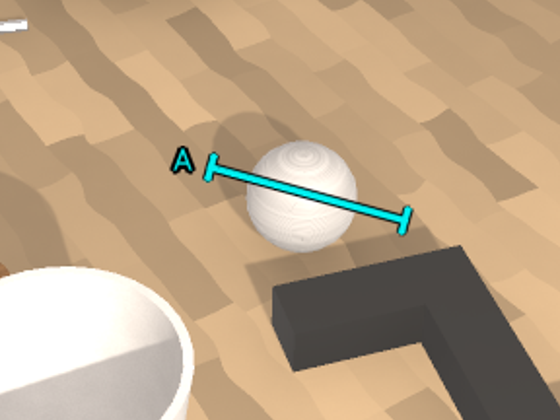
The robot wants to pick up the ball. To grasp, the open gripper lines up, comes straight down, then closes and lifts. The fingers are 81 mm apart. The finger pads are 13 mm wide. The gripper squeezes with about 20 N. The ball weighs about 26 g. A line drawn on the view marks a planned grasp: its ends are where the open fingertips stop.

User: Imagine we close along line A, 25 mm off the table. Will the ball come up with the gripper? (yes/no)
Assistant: yes
